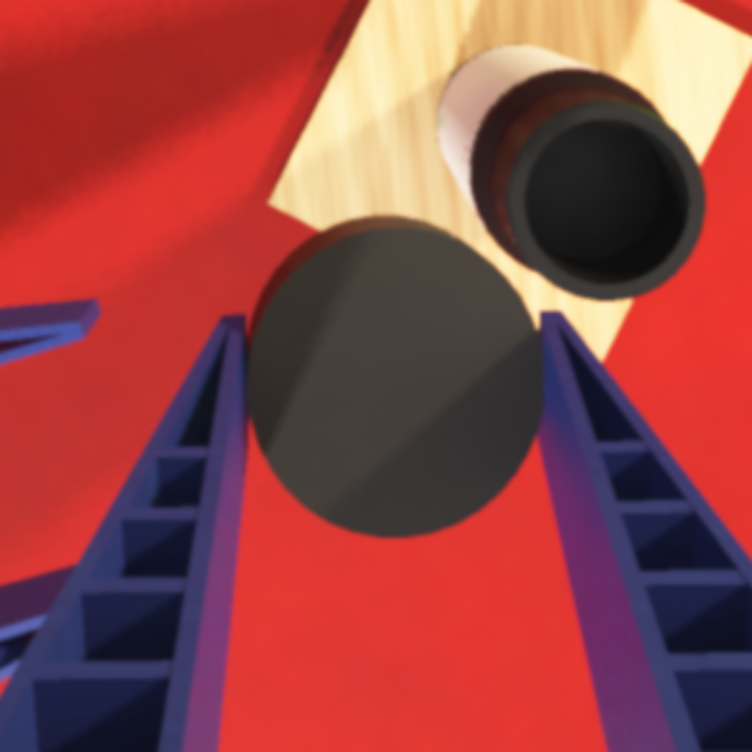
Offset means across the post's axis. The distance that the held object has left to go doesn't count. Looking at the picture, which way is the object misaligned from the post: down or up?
Down
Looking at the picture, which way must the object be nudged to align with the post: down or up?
Up
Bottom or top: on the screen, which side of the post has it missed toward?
bottom
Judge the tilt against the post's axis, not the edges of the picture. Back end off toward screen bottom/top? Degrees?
Toward screen top, 4°
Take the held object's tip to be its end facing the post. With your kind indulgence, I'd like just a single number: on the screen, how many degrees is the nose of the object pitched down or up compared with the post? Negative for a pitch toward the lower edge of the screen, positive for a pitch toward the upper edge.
-4°
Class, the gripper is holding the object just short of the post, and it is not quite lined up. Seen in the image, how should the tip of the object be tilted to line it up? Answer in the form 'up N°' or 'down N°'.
up 4°
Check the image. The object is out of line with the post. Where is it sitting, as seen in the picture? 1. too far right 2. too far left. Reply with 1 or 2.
2
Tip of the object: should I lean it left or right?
Right.
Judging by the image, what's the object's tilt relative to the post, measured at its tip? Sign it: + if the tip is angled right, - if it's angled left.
-5°
